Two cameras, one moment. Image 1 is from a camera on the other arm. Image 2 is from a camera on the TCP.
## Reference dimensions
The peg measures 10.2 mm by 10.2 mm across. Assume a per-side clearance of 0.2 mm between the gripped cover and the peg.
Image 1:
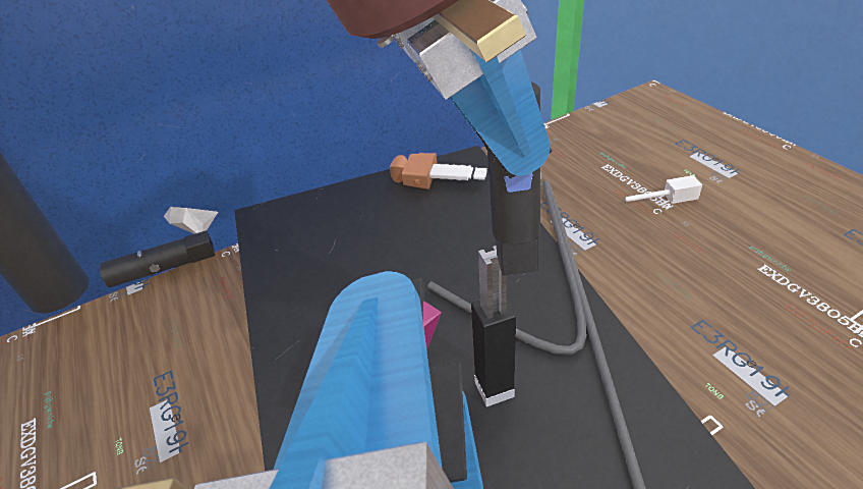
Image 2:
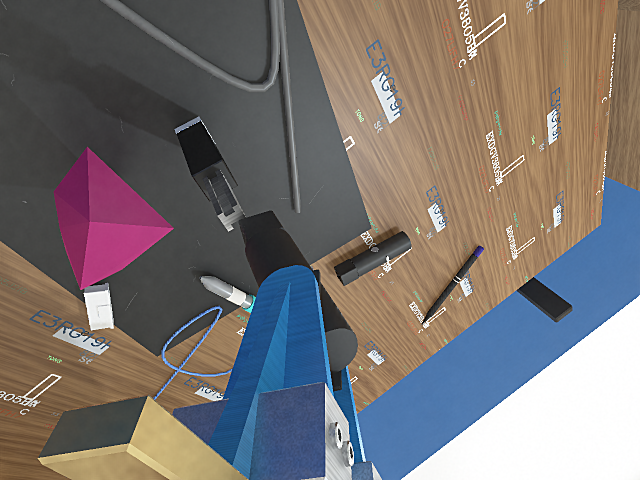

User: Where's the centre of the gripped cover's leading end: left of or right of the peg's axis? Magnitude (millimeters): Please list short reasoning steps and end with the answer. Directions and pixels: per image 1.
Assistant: Leading end at (517, 262), peg at (492, 254)
Gap along the axis ≈ 2.0 mm
Pushed straight on, it lands at (517, 265)
Its miss has a component of 24.7 px right
Scale that way ≈ 2.15 px/mm
Offset = 24.7 / 2.15 = 11.5 mm
So: Right, 11.5 mm
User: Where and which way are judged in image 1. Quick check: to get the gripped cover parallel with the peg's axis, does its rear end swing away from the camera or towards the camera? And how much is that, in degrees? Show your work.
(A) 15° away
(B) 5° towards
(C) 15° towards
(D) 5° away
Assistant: Leading end at (517, 262)
30 mm back along its center line: (515, 208)
If it were straight, that would be at (518, 211)
The difference has a component of 4.0 px away from the camera
At about 1.47 px/mm, that's 4.0 / 1.47 = 2.7 mm
Its rear end leans asin(2.7 / 30) = 5° that way, so its leading end points towards the camera
So: B
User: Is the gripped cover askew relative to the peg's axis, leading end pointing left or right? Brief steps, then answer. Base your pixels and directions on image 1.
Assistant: Leading end at (517, 262)
30 mm back along its center line: (515, 208)
If it were straight, that would be at (518, 211)
The difference has a component of 2.9 px left
At about 2.37 px/mm, that's 2.9 / 2.37 = 1.2 mm
Its rear end leans asin(1.2 / 30) = 2° that way, so its leading end points right
So: Right
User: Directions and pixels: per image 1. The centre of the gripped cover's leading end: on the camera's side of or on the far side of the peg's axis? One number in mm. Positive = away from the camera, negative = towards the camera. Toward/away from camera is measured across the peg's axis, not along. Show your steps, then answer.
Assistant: Image 1: leading end at (517, 262), peg at (492, 254)
Image 2: leading end at (259, 229), peg at (232, 218)
Let g be the gap along the axis, d the offset away from image 1's camera, and s the offset to the right in image 1
s ≈ 11.5 mm
In image 1 it looks -3.8 mm out along the axis: 0.73 g + 0.69 d - 0.02 s = -3.8
In image 2 it looks 9.8 mm out along the axis: 0.55 g - 0.8 d + 0.25 s = 9.8
Solving: g = 2.0 mm, d = -7.3 mm
So: -7.3
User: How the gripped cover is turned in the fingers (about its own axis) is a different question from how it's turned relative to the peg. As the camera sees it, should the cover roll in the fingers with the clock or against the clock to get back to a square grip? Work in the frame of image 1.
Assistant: against the clock
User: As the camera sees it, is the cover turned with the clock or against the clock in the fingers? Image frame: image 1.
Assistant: with
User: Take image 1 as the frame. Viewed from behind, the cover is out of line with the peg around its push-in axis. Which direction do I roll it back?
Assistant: Counterclockwise
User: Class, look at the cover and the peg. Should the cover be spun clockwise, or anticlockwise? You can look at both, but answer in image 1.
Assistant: anticlockwise
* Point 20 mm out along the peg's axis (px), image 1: (491, 222)
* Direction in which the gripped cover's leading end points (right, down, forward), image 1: [0.12, 0.80, 0.59]
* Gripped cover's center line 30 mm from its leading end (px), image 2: (276, 263)
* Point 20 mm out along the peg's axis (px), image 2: (244, 242)
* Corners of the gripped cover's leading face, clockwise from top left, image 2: (237, 219), (272, 209), (279, 238), (246, 249)
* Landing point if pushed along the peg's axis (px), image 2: (258, 227)
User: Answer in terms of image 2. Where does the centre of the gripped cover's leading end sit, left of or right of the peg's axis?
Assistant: Right
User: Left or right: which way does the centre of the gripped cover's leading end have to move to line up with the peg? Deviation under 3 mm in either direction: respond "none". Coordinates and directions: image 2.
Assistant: Left
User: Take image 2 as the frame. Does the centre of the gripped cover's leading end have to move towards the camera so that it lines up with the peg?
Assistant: Yes
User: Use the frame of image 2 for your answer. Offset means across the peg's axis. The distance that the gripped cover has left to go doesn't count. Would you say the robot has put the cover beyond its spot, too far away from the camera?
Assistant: Yes
